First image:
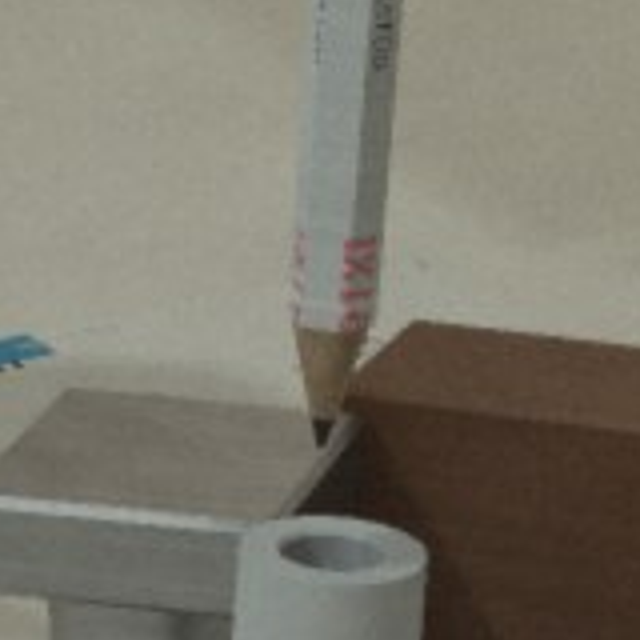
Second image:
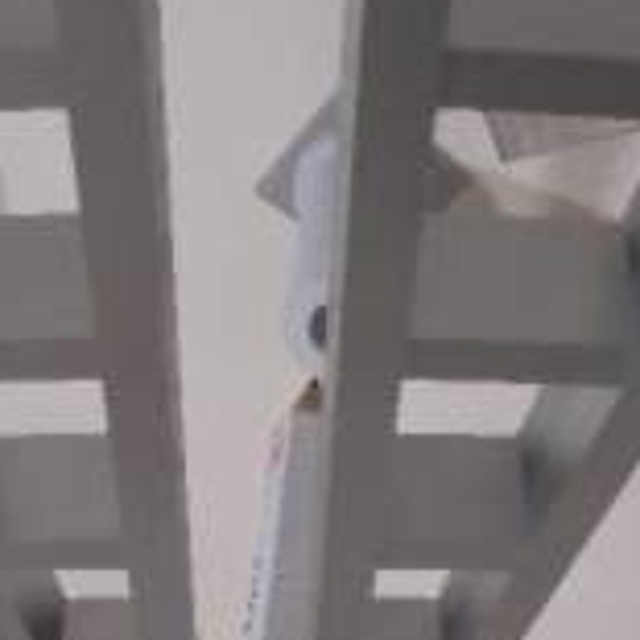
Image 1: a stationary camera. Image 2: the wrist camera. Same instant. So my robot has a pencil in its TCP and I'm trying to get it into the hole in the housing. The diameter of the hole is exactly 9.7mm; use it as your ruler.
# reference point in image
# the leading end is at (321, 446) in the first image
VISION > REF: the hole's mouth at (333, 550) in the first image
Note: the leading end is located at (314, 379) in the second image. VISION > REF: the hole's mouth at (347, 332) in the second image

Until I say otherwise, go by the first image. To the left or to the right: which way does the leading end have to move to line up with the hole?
Right

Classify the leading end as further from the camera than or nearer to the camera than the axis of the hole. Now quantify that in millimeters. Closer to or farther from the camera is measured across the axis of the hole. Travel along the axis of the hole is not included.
2.8 mm nearer

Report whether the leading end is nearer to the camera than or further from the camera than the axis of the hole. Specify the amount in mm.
2.8 mm nearer

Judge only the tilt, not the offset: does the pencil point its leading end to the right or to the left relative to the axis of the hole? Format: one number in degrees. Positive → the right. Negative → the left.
-0.2
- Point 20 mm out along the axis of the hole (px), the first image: (348, 342)
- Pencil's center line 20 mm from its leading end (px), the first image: (337, 234)
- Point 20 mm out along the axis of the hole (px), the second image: (336, 421)
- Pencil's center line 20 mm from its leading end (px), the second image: (303, 476)
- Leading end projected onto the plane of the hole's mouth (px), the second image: (321, 332)
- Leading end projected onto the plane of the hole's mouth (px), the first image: (312, 559)
